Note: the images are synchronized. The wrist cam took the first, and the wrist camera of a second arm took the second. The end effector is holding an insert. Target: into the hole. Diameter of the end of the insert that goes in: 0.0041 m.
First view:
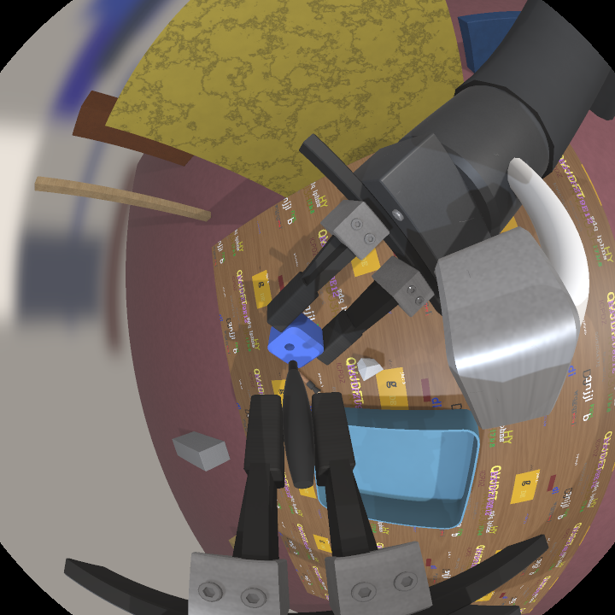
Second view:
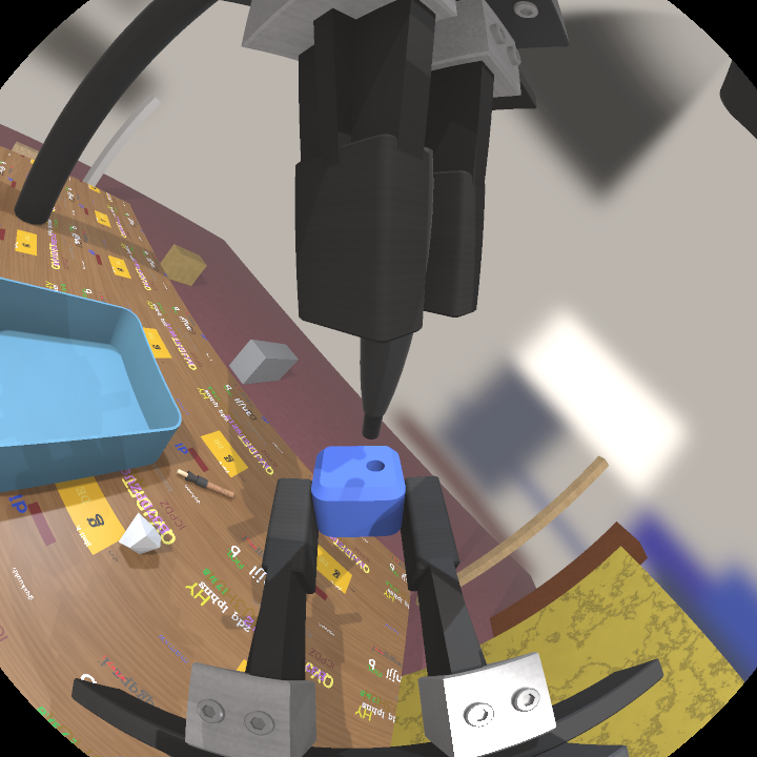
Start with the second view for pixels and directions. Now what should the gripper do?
Swing the insert's rear end 6.1° to the left and 11.9° away from the viewer, pivoting on its tip. Move the insert 1.3 mm to the right and 1.4 mm away from the viewer. Then slide it straight in.
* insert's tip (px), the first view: [292, 363]
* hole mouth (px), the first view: [289, 347]
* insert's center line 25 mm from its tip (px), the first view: [295, 403]
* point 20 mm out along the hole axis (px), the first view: [287, 380]
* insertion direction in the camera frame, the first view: [-0.01, -0.55, 0.83]
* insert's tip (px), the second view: [370, 433]
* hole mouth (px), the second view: [375, 465]
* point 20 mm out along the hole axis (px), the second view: [377, 393]
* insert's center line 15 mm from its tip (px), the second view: [379, 378]
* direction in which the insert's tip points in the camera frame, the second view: [-0.13, 0.82, 0.56]
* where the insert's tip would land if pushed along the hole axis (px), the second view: [370, 469]
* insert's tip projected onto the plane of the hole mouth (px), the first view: [293, 347]
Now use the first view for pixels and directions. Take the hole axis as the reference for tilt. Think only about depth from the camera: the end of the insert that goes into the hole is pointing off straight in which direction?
Away from the camera
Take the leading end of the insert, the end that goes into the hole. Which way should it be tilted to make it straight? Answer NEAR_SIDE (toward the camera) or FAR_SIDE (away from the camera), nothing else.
NEAR_SIDE
